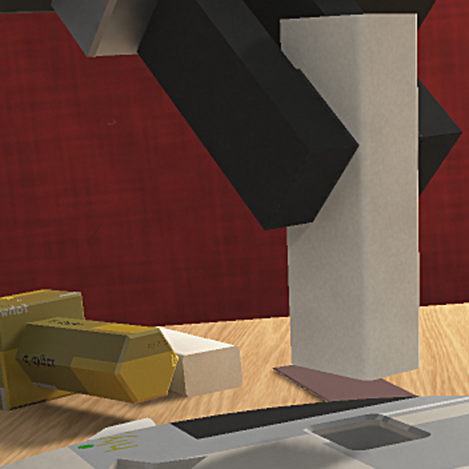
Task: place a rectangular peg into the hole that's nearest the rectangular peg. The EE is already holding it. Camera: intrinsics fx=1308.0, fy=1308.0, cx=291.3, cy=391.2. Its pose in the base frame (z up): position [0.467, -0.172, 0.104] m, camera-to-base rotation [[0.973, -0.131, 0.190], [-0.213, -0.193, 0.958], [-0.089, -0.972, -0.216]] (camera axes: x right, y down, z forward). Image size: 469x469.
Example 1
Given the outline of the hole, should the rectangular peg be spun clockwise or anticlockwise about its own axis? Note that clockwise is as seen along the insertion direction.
clockwise
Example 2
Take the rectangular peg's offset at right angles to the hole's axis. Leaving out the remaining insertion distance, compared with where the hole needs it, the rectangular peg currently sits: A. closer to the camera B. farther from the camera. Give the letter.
B
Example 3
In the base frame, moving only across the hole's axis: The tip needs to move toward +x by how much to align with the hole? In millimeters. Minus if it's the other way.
0.7
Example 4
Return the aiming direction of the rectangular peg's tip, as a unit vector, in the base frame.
[-0.05, 0.04, -1.00]
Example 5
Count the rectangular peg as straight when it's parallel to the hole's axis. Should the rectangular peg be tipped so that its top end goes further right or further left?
left
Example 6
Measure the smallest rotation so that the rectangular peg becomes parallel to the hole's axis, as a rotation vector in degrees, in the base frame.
[-2, -3, 0]
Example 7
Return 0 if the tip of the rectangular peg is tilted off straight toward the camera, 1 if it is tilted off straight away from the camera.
1
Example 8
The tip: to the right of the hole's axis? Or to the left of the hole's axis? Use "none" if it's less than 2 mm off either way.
none
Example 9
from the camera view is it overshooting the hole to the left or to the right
to the left
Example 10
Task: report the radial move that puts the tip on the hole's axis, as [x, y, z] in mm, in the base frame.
[0.7, -3.0, 0.0]
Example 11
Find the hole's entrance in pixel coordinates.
[366, 431]
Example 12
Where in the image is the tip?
[354, 365]
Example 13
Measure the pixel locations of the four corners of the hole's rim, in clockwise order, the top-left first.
[306, 427], [374, 413], [430, 435], [357, 450]
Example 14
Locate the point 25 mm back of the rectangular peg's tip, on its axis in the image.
[352, 244]
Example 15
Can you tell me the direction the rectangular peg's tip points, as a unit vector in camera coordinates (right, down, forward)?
[0.03, 0.97, 0.25]
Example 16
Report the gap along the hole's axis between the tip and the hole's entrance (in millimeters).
13.5
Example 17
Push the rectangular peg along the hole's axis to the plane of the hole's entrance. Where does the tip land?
[359, 428]
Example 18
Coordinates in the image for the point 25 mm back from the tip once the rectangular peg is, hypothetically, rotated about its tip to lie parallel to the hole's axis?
[345, 244]
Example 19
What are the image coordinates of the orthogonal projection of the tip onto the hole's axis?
[361, 367]
